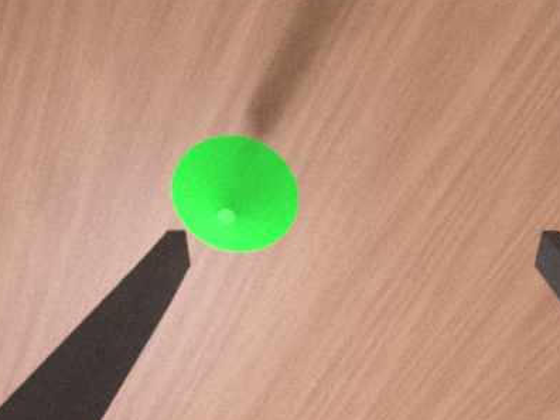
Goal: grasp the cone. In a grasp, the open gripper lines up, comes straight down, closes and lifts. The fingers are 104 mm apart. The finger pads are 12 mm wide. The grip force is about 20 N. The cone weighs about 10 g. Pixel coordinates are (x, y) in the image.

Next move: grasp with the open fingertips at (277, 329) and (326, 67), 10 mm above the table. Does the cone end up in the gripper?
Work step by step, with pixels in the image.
Way in: clear.
Between the pads: nothing. They close 5 mm short of it.
Answer: No.
